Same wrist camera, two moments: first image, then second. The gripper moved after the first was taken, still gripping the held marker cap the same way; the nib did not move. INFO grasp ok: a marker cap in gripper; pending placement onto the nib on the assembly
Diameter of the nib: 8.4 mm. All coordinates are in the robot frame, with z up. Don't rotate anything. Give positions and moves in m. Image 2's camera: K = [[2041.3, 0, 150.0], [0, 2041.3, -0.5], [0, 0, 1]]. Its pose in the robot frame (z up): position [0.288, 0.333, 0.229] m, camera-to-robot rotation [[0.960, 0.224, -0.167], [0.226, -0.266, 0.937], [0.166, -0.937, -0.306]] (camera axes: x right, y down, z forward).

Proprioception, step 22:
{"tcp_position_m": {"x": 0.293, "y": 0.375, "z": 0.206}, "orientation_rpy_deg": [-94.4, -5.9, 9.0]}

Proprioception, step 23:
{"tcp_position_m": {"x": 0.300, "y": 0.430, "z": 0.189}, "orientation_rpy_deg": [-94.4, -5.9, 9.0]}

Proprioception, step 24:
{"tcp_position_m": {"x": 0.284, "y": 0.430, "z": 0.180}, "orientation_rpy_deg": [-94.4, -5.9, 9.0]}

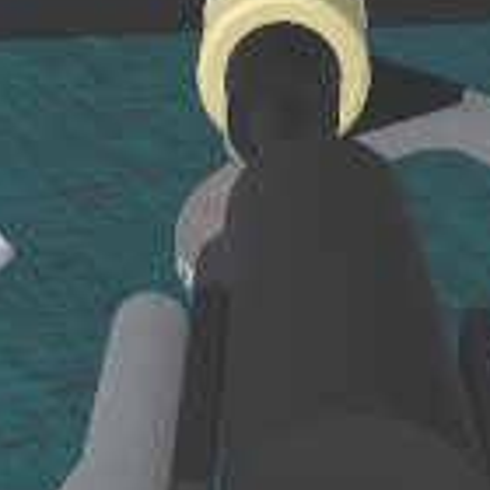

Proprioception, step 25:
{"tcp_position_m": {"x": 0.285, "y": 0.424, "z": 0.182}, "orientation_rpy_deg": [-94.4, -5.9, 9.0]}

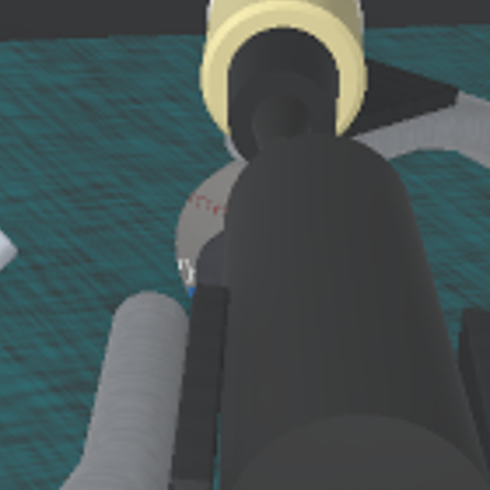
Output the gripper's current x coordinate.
0.285
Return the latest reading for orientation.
[-94.4, -5.9, 9.0]
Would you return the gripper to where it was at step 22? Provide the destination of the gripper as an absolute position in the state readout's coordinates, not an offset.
{"x": 0.293, "y": 0.375, "z": 0.206}
